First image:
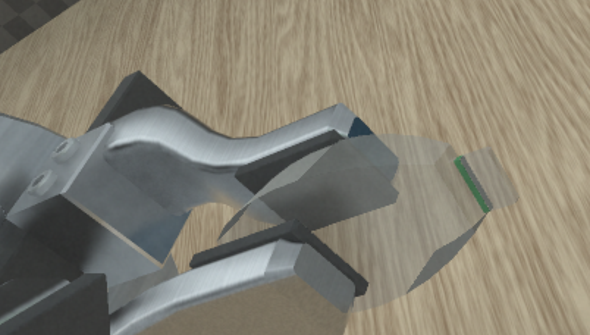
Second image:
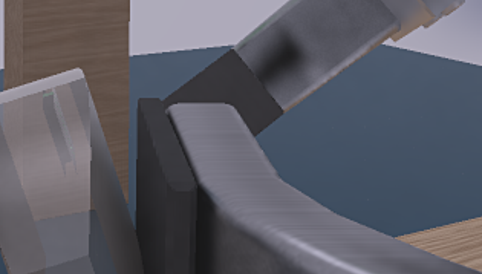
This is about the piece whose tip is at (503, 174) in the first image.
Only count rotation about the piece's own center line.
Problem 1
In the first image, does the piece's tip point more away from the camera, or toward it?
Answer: toward
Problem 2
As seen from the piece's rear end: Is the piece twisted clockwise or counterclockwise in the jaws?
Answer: counterclockwise
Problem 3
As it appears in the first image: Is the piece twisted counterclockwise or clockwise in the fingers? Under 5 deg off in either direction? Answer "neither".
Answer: clockwise
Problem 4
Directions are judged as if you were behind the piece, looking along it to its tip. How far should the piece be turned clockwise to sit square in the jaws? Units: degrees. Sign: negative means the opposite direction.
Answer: 18
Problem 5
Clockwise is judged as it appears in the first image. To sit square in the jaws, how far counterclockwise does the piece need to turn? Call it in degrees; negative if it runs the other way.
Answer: 18
